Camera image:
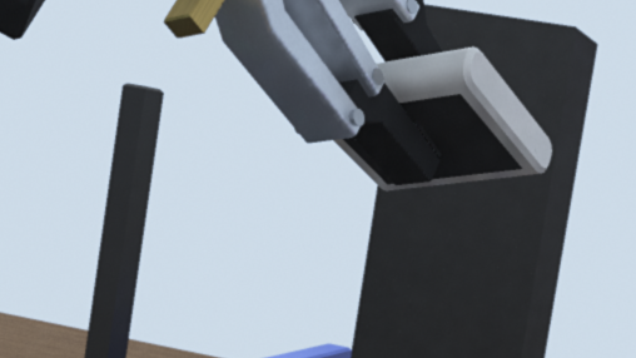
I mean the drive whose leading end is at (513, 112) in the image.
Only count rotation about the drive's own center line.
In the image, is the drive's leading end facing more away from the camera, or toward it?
Toward

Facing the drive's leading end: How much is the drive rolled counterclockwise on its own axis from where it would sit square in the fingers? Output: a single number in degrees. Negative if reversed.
+7.6

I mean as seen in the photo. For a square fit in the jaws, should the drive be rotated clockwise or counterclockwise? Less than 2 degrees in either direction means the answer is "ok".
Clockwise
